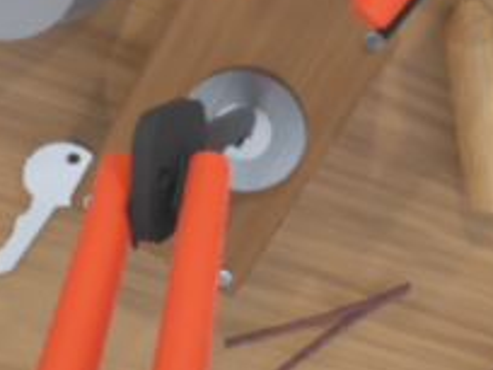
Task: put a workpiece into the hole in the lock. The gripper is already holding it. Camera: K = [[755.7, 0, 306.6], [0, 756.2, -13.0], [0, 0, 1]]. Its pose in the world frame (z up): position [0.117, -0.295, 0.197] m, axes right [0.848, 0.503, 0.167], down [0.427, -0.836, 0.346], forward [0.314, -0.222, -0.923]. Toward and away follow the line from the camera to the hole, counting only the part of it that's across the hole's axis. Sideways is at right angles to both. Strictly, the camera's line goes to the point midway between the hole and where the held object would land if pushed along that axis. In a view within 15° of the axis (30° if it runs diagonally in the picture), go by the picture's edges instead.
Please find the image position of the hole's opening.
(241, 131)
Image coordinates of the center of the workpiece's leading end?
(250, 119)
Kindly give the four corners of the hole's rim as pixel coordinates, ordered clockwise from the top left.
(244, 113), (256, 120), (239, 149), (227, 142)
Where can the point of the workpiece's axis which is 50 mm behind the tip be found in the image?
(145, 182)
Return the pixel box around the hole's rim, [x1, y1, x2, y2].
[227, 113, 256, 149]
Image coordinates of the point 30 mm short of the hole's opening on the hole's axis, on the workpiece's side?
(215, 193)
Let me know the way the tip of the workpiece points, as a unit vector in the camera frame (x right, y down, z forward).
[0.27, -0.03, 0.96]
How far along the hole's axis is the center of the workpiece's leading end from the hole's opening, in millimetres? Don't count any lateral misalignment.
2.1 mm
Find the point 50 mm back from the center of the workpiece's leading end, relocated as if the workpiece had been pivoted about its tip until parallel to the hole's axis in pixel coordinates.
(202, 236)
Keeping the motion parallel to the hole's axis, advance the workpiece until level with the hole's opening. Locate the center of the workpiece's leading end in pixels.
(251, 116)
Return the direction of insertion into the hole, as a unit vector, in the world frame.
[0.29, 0.00, -0.96]
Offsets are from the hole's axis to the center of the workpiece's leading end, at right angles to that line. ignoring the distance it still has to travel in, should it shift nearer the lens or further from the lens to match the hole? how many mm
further from the lens, 4.4 mm
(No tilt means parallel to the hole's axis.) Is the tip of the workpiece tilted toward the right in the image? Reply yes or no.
yes
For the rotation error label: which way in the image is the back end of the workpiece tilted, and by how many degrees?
Left, 14°
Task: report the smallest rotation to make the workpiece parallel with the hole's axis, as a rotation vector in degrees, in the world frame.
[3, 14, 1]
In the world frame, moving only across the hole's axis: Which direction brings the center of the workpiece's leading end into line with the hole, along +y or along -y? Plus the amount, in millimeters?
-y, 4.5 mm
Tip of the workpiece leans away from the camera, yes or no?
Yes
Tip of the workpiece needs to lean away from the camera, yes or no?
No
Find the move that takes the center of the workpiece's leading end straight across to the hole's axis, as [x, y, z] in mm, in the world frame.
[-0.1, -4.5, 0.0]
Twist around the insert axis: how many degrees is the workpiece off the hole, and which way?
30°, counterclockwise
